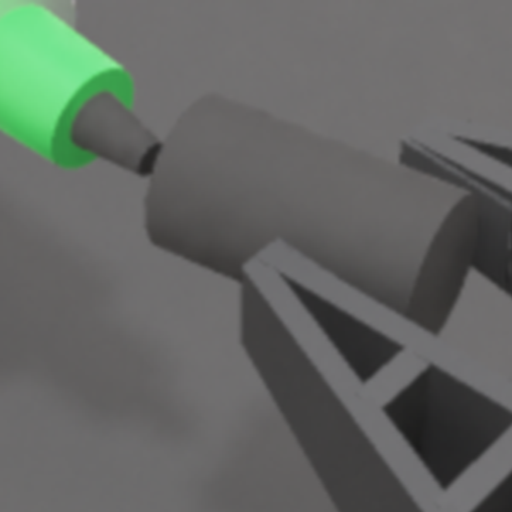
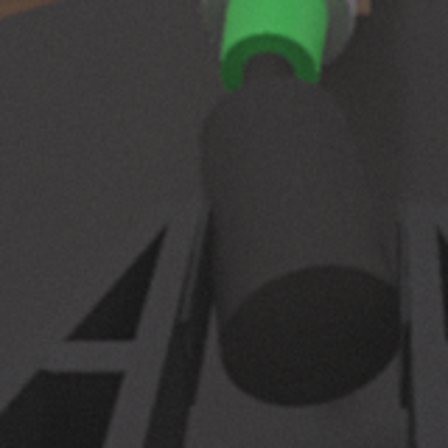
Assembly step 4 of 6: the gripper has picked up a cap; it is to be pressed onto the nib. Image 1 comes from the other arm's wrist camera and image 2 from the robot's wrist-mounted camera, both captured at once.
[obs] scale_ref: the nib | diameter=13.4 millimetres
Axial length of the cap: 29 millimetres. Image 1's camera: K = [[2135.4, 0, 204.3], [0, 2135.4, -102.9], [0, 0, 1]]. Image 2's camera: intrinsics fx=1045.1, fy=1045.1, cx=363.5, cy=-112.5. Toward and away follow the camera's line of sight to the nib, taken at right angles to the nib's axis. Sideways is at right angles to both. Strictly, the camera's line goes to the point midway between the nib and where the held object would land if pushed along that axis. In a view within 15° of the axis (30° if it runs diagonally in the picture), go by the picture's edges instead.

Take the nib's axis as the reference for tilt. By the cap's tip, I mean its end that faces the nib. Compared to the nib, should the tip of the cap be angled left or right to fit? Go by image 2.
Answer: Right.
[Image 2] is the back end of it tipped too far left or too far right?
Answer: right
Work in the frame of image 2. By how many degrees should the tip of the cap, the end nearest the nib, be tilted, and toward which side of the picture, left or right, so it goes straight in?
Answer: 12° to the right
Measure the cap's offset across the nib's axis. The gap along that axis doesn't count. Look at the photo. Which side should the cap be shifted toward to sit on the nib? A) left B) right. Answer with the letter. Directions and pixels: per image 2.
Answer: A
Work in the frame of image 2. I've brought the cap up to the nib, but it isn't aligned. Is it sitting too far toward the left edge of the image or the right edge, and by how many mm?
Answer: The right edge, 2 mm
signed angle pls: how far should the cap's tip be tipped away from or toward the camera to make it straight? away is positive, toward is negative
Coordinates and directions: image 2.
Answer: -4°
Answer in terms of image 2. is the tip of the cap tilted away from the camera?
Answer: yes
